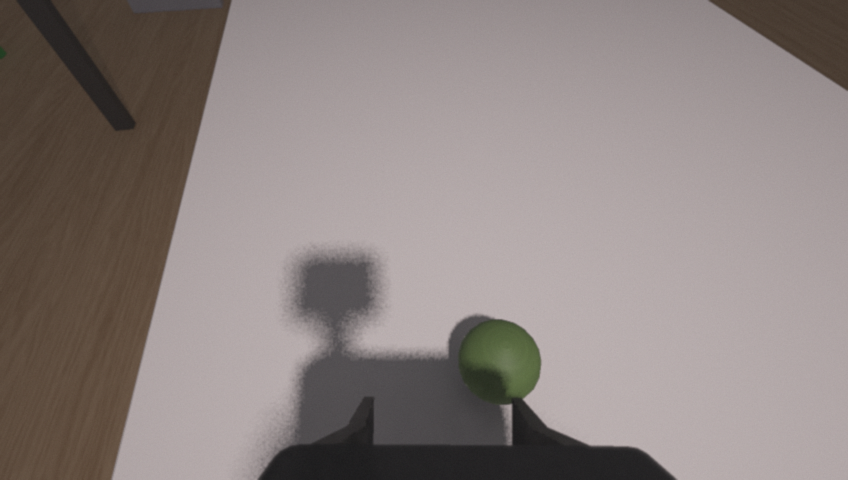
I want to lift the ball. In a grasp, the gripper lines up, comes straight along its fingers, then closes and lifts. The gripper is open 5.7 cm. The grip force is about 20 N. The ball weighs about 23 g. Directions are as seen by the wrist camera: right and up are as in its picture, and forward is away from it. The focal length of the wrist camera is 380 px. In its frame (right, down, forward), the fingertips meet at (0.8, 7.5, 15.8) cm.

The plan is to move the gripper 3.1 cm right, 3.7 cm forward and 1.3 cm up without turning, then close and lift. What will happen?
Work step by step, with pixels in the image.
Open fingertips: (444, 360) and (555, 361)
Their height above the table: 2.1 cm
Way in: clear.
The fingers overlap it by 2.1 cm from their tips.
Width at the pads: 4.1 cm
Once gripped, the pads press on it head-on.
Weight: about 23 g
Center of mass: (498, 360)
The pads can hold that.
Answer: It's held firmly, and lifts cleanly.
